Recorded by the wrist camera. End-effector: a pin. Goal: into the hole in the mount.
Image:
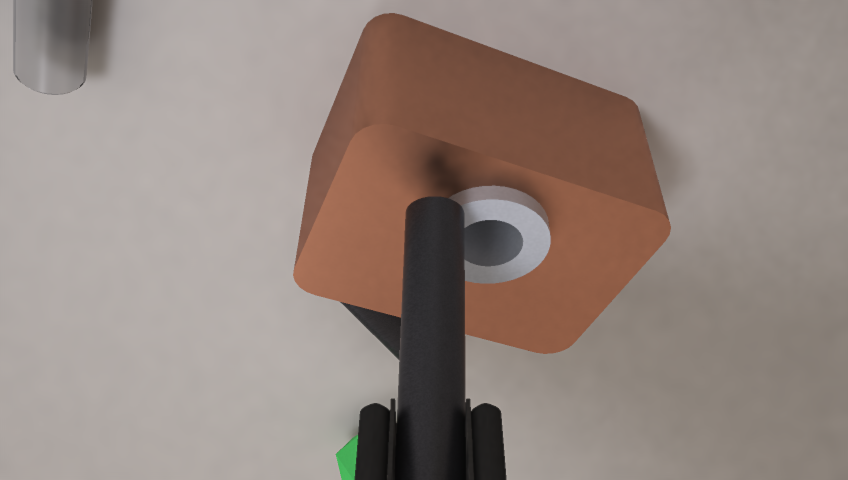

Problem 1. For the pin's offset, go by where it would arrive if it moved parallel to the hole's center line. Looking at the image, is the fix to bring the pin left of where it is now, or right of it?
The fix is to bring it right.

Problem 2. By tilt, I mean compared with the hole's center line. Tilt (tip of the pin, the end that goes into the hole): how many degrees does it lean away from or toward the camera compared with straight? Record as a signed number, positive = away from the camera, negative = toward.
-9°

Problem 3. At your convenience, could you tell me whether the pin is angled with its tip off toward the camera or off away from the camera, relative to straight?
Toward

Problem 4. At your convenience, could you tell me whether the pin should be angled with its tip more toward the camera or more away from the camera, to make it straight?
Away

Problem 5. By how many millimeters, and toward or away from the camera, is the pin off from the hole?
13 mm toward the camera.
